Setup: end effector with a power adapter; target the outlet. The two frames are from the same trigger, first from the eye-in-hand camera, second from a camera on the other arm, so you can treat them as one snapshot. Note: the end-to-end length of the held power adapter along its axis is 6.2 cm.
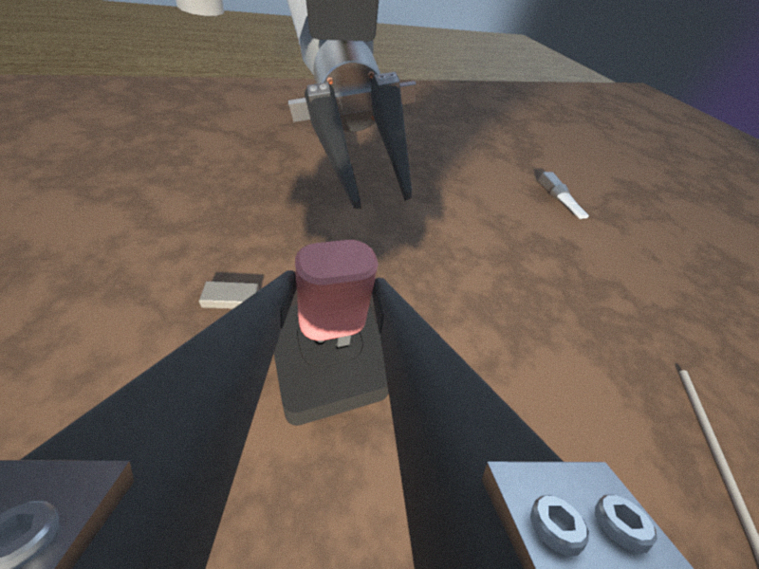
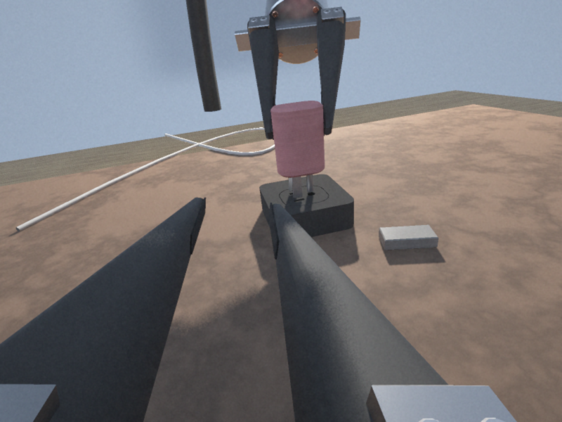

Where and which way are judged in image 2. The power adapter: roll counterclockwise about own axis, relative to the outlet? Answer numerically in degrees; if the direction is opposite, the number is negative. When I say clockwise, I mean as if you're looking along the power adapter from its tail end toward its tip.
-2
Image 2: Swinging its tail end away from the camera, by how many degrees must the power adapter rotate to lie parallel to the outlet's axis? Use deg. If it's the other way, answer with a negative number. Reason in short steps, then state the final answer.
If it were straight, the power adapter would be seen about 66° from end-on
It's seen about 66° from end-on
Its tail end leans 66 - 66 = 0°
Answer: 0
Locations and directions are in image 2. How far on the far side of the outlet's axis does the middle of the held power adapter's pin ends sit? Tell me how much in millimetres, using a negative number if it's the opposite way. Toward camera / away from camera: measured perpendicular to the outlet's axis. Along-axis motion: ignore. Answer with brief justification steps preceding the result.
Image 2: tip at (302, 192), outlet at (303, 195)
Image 1: tip at (331, 336), outlet at (330, 337)
Let g be the gap along the axis, d the offset away from image 2's camera, and s the offset to the right in image 2
s ≈ -0.5 mm
In image 2 it looks 1.7 mm out along the axis: 0.91 g + 0.42 d = 1.7
In image 1 it looks 0.8 mm out along the axis: 0.5 g - 0.86 d - 0.03 s = 0.8
Solving: g = 1.8 mm, d = 0.1 mm
Answer: 0.1
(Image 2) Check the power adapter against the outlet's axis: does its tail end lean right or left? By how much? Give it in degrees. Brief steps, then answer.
Tip at (302, 192)
50 mm back along its center line: (297, 123)
If it were straight, that would be at (297, 123)
The difference has a component of 0.1 px left
At about 1.53 px/mm, that's 0.1 / 1.53 = 0.1 mm
Its tail end leans asin(0.1 / 50) = 0° that way
Answer: 0°
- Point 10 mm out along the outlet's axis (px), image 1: (331, 328)
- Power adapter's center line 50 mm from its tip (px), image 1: (336, 277)
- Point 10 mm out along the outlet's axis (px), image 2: (302, 182)
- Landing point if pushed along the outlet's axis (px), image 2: (302, 195)
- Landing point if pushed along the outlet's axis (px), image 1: (331, 338)
